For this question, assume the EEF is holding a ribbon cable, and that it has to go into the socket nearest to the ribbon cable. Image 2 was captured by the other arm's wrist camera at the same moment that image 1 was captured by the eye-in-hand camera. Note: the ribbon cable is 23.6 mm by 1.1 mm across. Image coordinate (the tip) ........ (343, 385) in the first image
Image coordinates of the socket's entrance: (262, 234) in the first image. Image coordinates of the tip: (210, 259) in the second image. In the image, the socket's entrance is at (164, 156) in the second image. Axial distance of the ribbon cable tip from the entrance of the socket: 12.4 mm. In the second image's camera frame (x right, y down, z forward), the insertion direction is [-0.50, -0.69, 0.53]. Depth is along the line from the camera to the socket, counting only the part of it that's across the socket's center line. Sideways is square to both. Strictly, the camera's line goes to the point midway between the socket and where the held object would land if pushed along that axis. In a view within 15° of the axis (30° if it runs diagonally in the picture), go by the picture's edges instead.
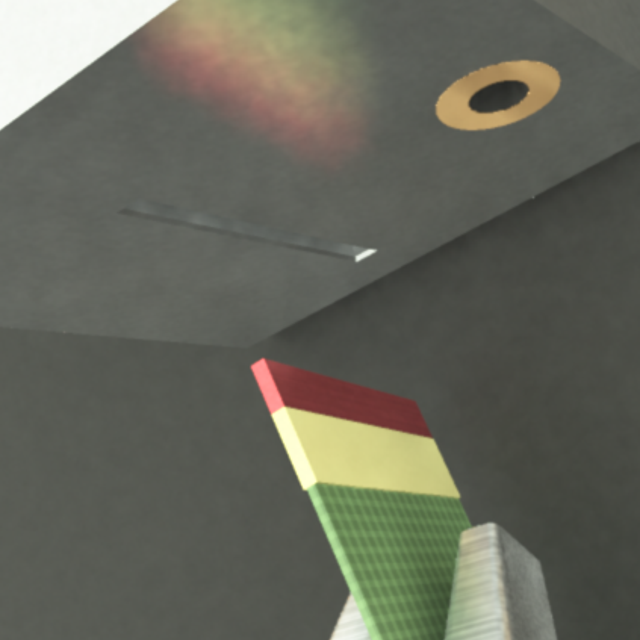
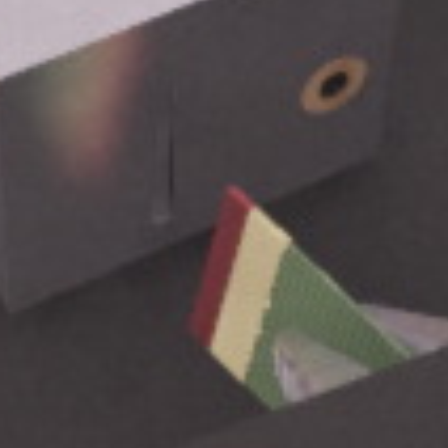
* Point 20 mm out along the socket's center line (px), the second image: (249, 276)
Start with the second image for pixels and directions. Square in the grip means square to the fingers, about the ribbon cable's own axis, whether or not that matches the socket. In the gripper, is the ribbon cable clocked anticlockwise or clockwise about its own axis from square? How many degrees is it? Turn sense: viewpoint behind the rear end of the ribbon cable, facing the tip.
Clockwise, 8 degrees
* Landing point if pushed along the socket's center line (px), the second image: (159, 186)
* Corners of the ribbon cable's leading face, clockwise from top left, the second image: (226, 189), (234, 185), (195, 325), (188, 328)
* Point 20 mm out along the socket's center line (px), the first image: (327, 474)
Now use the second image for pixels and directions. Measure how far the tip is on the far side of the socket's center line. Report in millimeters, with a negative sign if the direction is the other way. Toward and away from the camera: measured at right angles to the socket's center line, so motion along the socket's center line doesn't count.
4.8
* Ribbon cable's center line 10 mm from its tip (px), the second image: (266, 313)
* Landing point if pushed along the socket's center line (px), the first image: (305, 247)
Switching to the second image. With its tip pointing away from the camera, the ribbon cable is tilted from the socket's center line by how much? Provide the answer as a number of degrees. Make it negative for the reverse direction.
-4
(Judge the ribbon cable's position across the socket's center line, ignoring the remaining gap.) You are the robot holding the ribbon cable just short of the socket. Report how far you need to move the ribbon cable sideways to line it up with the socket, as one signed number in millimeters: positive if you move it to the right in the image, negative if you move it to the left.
+2.5 mm
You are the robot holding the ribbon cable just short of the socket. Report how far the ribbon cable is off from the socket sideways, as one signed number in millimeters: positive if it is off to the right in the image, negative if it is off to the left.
-2.5 mm
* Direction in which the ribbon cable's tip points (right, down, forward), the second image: [-0.64, -0.61, 0.46]
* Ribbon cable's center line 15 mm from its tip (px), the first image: (417, 550)
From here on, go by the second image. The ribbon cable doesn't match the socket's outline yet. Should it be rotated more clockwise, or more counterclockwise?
It should be rotated more counterclockwise.
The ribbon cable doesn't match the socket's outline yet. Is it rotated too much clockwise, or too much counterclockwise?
It's rotated too much clockwise.
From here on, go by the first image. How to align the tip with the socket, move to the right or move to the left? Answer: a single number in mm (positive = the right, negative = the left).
-3.0
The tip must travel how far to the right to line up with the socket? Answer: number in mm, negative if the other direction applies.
-3.0
